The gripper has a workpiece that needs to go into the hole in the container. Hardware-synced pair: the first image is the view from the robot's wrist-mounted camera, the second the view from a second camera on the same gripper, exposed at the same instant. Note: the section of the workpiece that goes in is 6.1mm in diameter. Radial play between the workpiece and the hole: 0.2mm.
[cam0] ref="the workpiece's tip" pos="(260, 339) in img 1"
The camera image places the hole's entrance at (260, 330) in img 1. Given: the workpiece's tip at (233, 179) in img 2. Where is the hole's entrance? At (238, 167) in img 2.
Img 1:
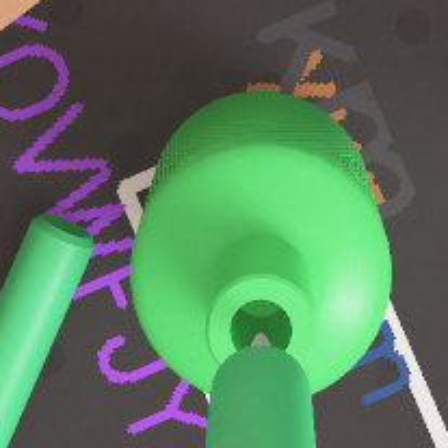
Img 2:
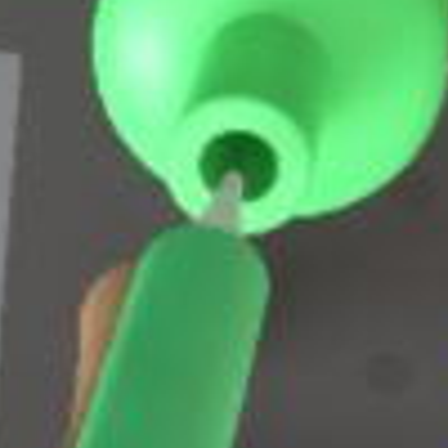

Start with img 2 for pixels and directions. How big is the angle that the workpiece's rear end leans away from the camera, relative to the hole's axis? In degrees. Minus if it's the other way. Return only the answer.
0
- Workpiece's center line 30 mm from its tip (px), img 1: (260, 433)
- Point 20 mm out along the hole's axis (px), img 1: (261, 388)
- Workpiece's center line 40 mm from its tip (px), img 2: (163, 419)
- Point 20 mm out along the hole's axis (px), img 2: (207, 274)
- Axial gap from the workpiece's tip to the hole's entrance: 3 mm
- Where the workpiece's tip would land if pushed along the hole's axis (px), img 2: (237, 166)
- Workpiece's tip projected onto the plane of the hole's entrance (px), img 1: (260, 332)
